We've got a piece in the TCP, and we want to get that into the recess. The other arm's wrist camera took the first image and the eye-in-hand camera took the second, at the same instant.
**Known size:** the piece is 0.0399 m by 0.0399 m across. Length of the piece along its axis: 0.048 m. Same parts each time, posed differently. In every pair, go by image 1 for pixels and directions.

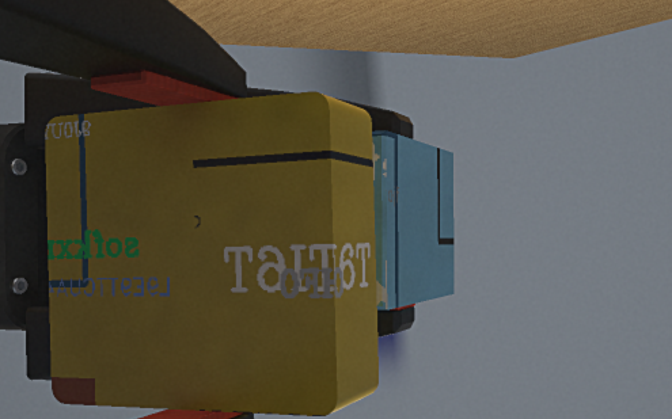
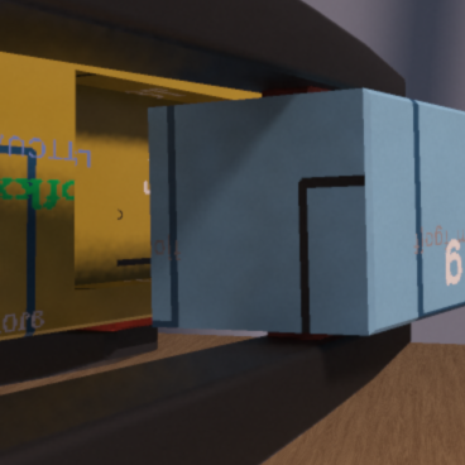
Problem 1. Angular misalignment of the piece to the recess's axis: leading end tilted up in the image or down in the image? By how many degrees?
0°

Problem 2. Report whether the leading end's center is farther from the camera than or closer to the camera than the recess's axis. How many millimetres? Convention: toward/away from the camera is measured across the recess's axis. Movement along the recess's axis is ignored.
1 mm farther

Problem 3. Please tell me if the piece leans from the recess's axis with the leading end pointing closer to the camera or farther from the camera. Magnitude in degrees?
0°
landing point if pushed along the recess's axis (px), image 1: (261, 219)

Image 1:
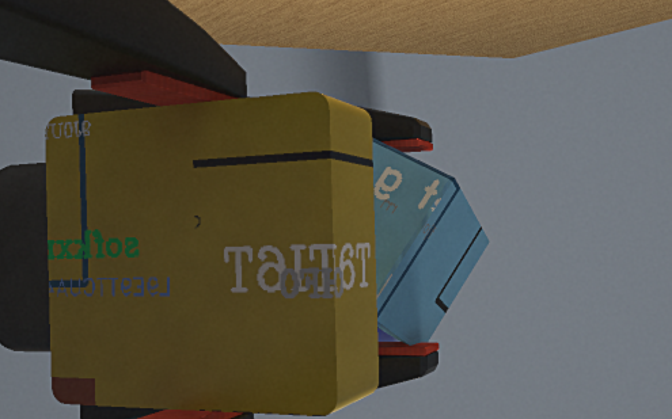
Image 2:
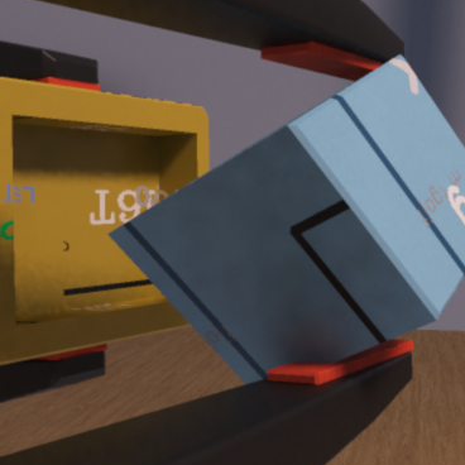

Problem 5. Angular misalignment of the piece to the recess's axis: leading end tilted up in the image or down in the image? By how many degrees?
21° up

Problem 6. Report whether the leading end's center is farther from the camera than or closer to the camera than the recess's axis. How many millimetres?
0 mm

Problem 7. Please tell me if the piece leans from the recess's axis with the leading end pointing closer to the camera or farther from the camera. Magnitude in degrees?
4° closer
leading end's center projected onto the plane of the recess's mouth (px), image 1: (266, 203)

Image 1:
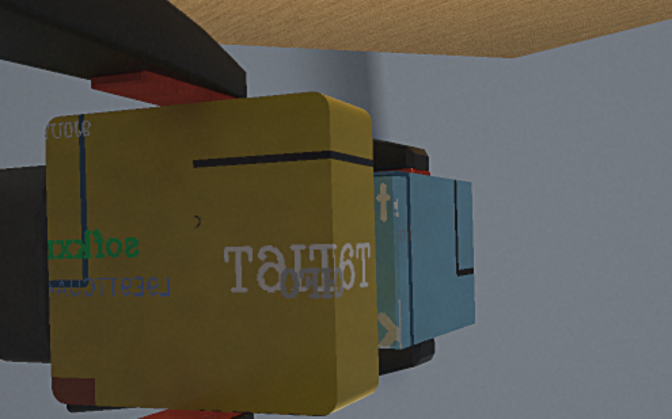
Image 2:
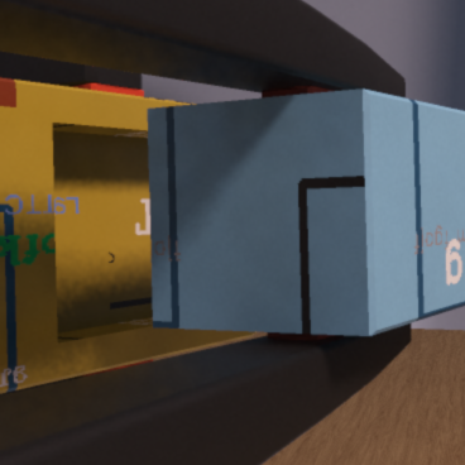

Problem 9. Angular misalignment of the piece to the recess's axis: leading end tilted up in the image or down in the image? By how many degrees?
0°

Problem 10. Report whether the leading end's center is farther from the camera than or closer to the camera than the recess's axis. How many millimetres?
1 mm closer

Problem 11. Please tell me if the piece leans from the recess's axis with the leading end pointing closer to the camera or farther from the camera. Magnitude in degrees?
4° farther
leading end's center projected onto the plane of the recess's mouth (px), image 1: (271, 264)

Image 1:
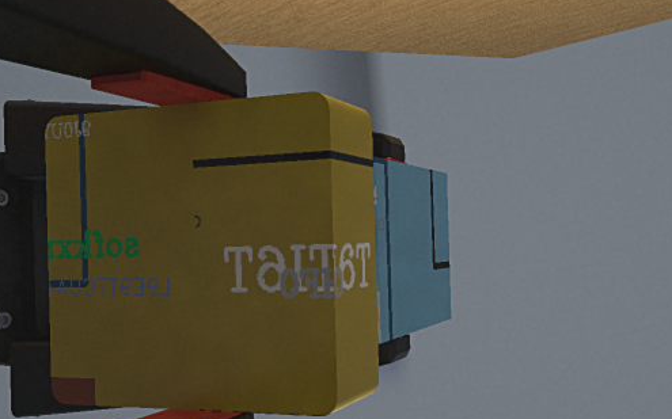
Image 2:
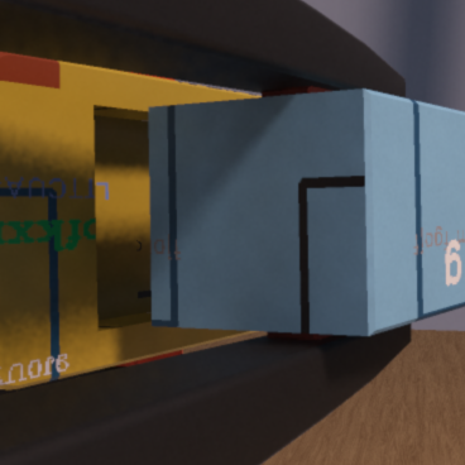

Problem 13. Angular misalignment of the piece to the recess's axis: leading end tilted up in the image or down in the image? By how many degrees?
0°

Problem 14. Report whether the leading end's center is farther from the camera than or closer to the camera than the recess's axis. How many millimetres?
0 mm

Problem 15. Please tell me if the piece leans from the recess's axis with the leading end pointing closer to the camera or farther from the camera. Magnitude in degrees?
0°
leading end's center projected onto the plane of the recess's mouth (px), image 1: (264, 253)

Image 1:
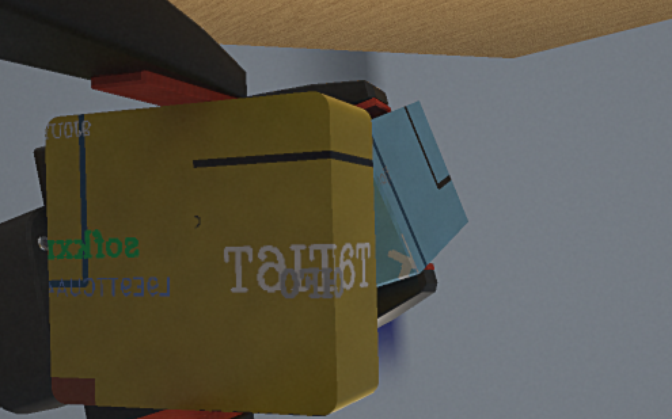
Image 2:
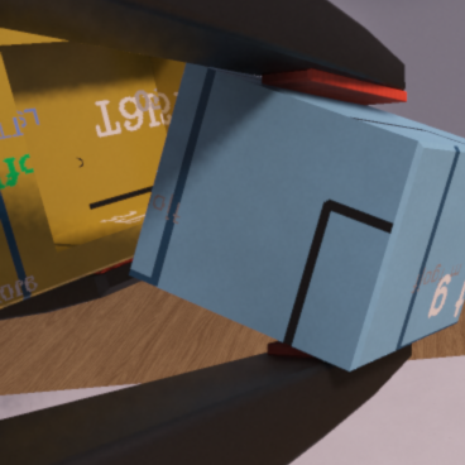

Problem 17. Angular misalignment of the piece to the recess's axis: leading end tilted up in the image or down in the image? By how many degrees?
17° down

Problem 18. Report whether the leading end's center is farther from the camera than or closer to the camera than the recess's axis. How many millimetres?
7 mm farther

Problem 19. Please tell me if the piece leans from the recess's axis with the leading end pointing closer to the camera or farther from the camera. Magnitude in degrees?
1° closer
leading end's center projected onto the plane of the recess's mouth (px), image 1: (234, 223)
